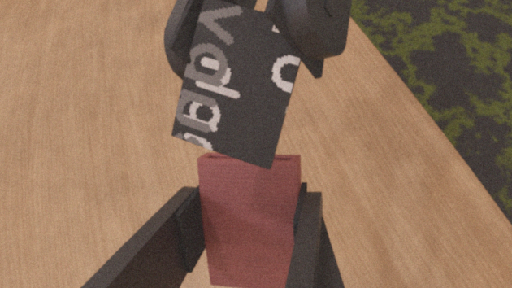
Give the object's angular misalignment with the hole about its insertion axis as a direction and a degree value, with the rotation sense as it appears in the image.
clockwise 2 deg
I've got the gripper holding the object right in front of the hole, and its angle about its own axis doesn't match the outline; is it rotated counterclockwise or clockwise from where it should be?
It's rotated 2° clockwise from where it should be.
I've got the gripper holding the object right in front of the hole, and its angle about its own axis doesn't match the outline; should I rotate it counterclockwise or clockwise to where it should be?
Rotate it 2° counterclockwise.
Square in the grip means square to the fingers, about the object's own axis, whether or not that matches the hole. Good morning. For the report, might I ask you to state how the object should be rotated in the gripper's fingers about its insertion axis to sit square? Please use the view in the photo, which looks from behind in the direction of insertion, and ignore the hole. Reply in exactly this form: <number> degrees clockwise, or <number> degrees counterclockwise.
21 degrees clockwise
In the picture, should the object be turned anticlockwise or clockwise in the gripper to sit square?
clockwise
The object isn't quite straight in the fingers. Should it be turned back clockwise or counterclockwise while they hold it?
It should be turned back clockwise, 21 degrees.
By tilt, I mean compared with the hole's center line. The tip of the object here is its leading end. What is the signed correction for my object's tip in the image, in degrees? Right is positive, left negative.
15°
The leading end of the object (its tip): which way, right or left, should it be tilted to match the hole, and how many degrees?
Right, 15°
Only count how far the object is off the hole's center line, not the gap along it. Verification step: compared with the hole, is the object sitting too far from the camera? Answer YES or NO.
NO
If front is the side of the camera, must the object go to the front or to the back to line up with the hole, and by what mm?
To the back, 32.7 mm.
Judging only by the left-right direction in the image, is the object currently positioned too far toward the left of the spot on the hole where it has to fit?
Yes
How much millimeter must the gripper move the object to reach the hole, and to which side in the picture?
7.6 mm to the right
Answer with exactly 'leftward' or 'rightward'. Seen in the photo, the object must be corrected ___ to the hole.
rightward
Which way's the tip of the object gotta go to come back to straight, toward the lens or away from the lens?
Toward
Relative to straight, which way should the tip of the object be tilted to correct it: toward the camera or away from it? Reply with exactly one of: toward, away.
toward
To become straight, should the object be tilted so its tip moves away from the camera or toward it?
It should be tilted so its tip moves toward the camera.
